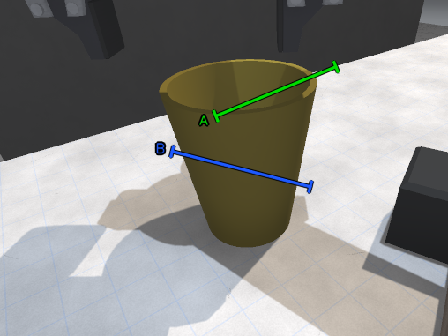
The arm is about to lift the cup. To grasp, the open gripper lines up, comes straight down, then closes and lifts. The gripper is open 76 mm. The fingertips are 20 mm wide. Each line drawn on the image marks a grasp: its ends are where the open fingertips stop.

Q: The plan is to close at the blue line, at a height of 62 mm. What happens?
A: A finger hits the cup on the way in.
